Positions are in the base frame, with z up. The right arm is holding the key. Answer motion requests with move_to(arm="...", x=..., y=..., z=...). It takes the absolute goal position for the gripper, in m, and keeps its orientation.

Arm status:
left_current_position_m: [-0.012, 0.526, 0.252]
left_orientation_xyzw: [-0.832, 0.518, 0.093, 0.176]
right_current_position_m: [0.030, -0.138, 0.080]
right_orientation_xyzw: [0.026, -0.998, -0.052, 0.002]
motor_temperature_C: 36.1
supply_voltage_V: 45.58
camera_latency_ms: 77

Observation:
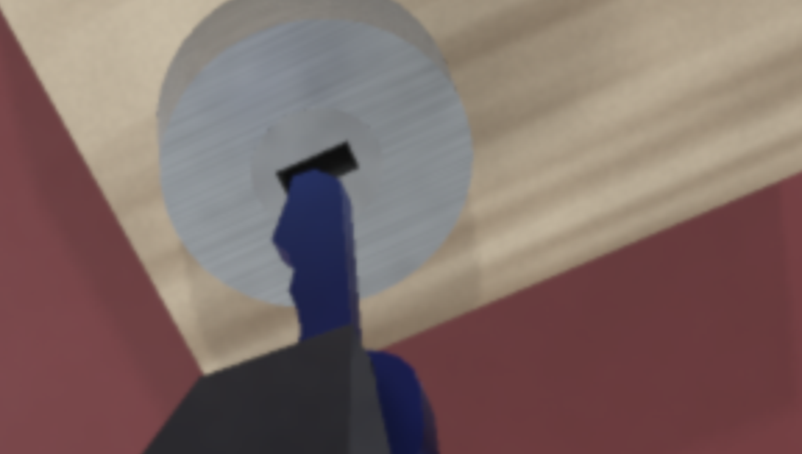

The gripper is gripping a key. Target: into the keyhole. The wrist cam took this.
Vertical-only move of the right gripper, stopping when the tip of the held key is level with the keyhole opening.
move_to(arm="right", x=0.030, y=-0.138, z=0.072)

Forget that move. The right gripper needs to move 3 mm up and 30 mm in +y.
move_to(arm="right", x=0.030, y=-0.108, z=0.083)
